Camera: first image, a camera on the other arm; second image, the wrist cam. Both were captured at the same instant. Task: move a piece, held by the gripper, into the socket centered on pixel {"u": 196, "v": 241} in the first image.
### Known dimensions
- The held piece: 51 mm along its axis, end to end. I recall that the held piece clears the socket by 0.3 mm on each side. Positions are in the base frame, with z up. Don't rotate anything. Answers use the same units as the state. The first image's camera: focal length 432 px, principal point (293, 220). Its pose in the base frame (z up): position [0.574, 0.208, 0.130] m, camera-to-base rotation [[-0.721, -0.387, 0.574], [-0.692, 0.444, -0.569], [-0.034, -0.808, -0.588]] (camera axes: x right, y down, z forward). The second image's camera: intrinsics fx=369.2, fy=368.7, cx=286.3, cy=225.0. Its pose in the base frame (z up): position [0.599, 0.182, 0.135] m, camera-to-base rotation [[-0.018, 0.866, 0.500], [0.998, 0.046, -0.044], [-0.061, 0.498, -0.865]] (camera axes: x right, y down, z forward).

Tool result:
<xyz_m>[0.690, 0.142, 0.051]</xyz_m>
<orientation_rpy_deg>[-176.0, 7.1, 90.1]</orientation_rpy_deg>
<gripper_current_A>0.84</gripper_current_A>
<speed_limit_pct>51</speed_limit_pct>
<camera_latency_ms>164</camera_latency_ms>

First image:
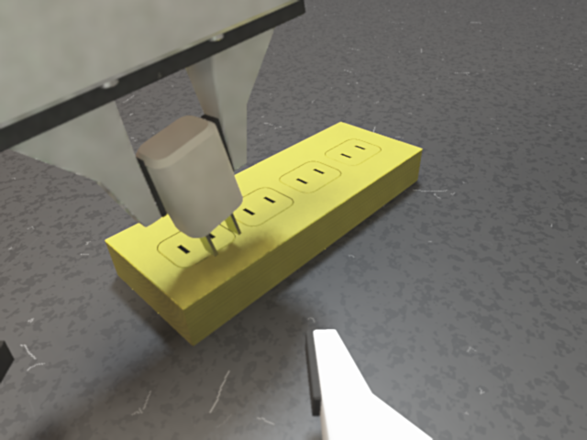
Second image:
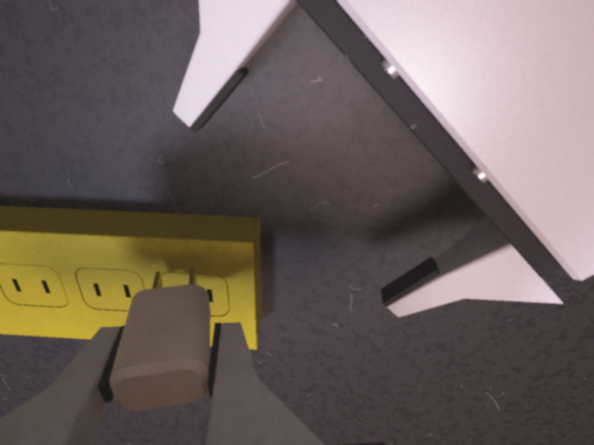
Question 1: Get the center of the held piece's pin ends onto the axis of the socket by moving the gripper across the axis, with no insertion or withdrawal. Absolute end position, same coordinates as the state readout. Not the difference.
[0.703, 0.147, 0.051]
